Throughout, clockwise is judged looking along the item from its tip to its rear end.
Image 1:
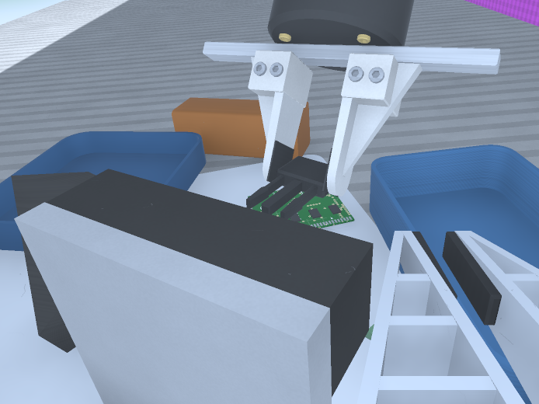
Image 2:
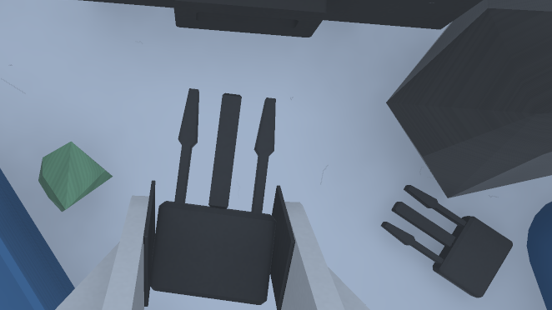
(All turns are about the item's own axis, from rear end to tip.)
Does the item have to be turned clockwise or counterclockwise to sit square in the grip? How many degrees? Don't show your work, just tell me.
5 deg counterclockwise
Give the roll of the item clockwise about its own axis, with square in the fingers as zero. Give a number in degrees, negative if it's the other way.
5
